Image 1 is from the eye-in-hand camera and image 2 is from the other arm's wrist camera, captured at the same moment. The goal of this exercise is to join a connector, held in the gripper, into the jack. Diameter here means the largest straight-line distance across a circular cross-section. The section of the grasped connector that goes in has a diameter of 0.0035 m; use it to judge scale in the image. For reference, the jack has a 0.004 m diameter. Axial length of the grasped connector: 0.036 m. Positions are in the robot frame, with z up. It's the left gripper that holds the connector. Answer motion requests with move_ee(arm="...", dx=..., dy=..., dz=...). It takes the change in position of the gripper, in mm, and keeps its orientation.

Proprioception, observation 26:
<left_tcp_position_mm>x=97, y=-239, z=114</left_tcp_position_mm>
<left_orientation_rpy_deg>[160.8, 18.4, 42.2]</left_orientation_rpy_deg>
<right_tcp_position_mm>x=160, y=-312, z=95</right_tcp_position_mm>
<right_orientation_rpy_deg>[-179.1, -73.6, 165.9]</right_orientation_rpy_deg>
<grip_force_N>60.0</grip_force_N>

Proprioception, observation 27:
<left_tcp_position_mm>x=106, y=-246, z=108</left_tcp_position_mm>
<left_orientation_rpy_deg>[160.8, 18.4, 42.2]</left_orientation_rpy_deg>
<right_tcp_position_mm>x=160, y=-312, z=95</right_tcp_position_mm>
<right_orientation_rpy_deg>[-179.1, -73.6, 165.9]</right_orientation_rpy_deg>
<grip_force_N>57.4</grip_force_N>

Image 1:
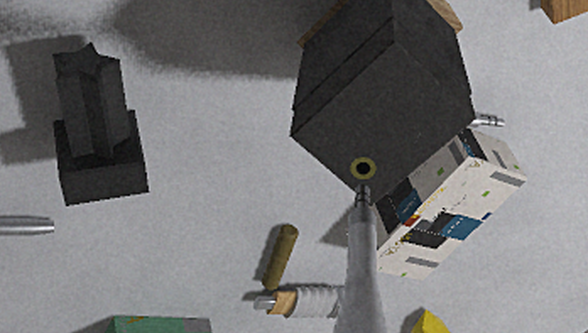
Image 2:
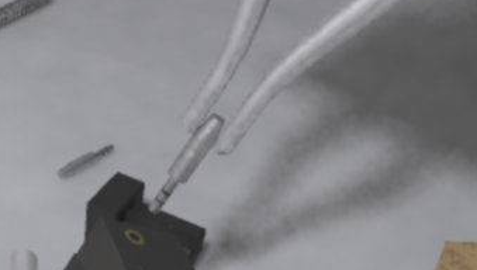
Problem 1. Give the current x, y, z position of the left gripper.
x=106, y=-246, z=108
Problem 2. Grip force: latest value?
57.4 N
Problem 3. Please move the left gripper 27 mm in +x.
move_ee(arm="left", dx=27, dy=0, dz=0)
